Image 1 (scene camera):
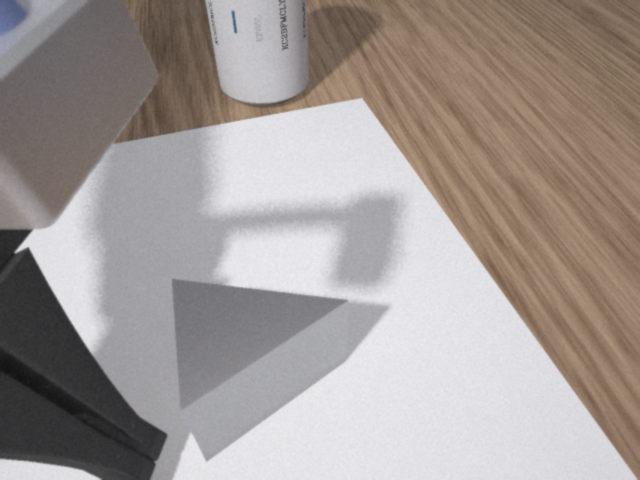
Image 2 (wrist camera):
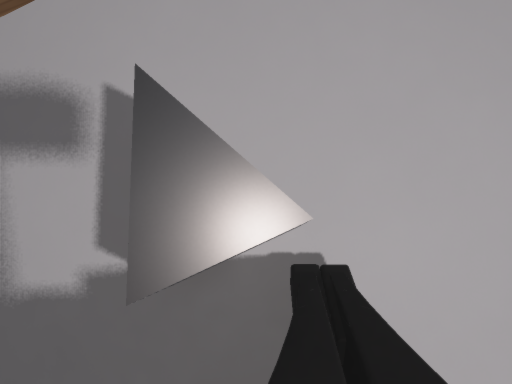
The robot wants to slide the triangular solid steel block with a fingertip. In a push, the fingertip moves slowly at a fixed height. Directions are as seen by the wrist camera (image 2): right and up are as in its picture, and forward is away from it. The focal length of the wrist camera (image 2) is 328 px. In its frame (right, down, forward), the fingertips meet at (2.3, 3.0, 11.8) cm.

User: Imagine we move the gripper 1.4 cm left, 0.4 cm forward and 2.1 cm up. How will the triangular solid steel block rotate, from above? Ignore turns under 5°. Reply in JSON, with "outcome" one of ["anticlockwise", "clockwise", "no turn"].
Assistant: {"outcome": "anticlockwise"}

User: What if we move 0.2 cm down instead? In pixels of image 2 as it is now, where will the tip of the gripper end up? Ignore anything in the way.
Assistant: (318, 281)
